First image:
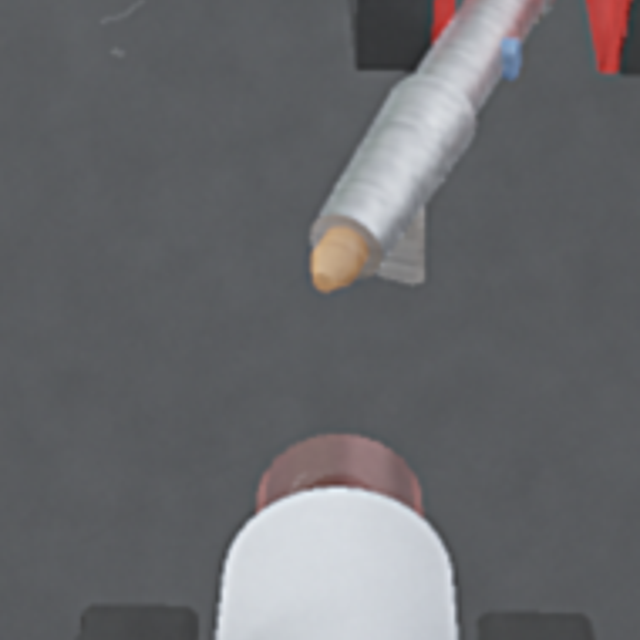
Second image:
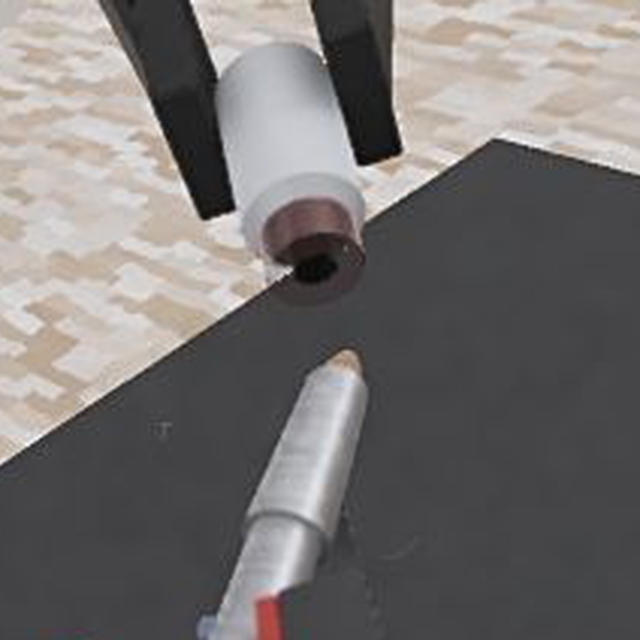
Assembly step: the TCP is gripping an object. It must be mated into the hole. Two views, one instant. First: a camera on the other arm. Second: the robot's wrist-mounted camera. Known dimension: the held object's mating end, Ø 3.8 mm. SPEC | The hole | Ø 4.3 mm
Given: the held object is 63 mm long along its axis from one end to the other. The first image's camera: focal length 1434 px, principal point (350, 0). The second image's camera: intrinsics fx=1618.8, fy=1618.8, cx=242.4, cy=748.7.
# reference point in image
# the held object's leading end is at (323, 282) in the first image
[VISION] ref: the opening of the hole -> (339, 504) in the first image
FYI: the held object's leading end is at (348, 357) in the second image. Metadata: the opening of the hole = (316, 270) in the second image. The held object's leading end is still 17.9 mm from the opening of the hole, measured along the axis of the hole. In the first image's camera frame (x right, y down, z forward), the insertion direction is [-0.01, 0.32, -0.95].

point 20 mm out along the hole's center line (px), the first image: (342, 337)
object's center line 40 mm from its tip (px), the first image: (487, 30)
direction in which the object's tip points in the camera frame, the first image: [-0.39, 0.46, -0.80]
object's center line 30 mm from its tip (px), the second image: (268, 589)
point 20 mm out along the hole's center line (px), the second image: (350, 415)
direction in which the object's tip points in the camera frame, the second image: [0.27, -0.81, 0.52]
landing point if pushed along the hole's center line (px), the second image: (316, 226)
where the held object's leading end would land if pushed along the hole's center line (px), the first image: (316, 424)
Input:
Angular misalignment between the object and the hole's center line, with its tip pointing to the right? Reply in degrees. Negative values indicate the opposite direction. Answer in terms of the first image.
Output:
-22
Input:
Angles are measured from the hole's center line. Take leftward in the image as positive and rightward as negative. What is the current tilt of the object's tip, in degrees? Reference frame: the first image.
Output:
22°
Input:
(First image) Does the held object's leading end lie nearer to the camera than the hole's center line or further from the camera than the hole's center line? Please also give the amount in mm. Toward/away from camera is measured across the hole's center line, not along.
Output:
nearer, 6.1 mm
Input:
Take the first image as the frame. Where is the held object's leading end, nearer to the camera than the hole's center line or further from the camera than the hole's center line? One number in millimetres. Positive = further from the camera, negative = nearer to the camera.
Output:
-6.1
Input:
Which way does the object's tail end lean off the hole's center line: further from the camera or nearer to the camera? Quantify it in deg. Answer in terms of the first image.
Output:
nearer, 12 deg
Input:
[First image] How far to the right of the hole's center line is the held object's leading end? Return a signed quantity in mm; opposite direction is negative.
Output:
-1.6
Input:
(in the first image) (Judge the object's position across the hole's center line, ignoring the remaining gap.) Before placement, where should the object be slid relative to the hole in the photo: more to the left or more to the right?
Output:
It should be slid more to the right.
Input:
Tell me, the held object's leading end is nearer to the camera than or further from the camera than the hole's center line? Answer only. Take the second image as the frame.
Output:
nearer
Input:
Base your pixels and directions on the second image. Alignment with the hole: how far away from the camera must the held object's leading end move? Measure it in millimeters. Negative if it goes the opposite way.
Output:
+6.2
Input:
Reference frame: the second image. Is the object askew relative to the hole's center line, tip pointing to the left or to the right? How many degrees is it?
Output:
right, 23 deg
